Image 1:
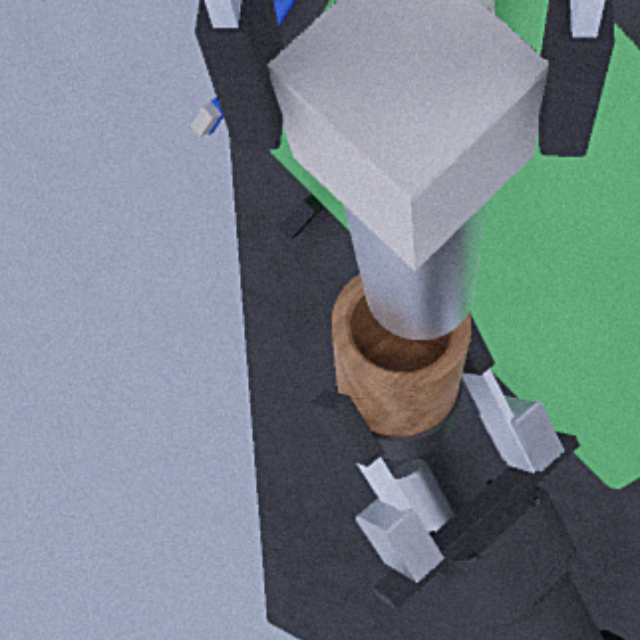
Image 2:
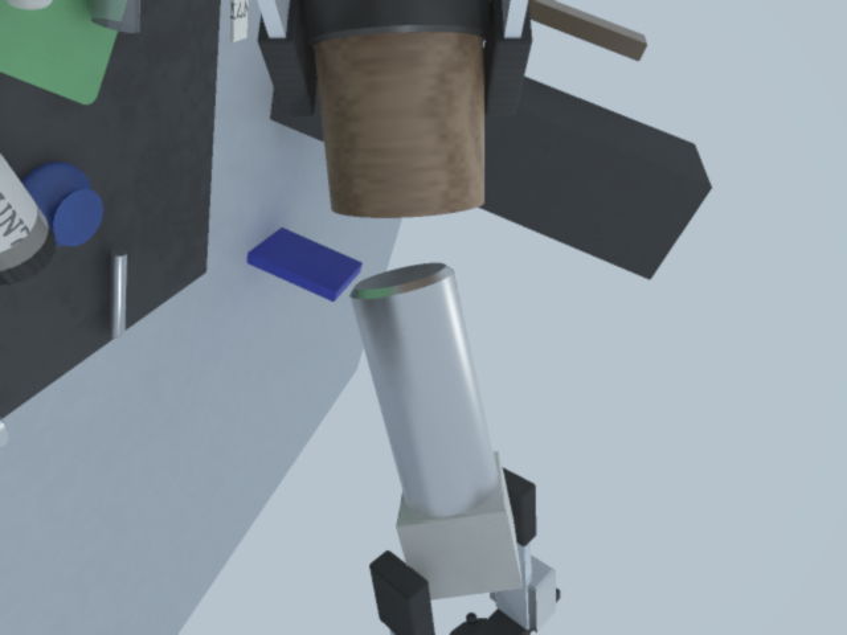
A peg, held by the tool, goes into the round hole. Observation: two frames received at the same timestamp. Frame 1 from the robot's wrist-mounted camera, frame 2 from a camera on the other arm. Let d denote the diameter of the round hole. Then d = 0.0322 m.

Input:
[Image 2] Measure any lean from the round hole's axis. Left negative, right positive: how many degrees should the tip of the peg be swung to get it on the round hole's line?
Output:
10°

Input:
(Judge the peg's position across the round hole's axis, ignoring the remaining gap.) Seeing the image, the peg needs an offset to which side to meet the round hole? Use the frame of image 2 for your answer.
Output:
The right

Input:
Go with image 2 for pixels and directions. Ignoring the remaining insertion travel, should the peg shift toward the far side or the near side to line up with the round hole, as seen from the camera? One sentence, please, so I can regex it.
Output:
It should shift toward the far side.

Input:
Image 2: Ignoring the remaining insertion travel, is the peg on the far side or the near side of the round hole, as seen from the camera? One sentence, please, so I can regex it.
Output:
It is on the near side.

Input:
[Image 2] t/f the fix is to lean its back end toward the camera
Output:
false

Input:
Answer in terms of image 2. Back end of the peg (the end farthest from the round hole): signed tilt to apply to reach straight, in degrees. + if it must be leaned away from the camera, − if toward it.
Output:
6°
